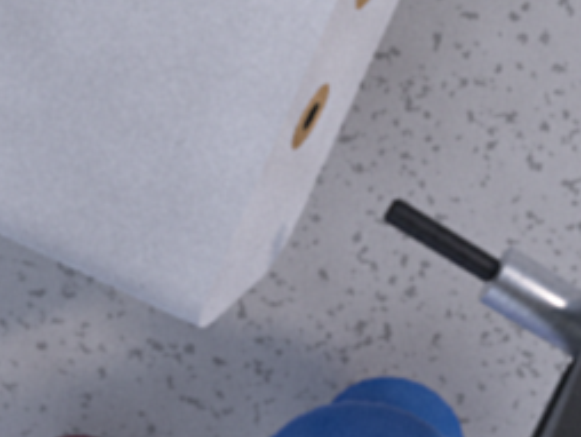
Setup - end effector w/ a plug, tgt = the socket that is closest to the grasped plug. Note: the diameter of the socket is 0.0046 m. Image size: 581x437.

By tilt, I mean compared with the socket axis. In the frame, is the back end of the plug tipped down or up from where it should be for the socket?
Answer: down
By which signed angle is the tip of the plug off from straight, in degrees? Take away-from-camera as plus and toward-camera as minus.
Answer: -6°
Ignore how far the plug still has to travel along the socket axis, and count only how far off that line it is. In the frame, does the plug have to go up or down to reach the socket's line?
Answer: It has to go up in the frame.
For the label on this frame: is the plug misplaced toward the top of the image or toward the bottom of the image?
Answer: Bottom
